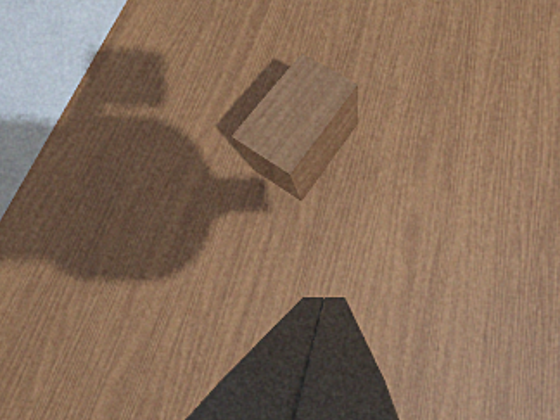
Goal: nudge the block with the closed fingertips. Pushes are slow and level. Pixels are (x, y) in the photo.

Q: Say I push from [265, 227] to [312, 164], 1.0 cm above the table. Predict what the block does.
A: It slides, and turns counterclockwise by about 20° (seen from above).

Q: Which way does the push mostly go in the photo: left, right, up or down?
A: up
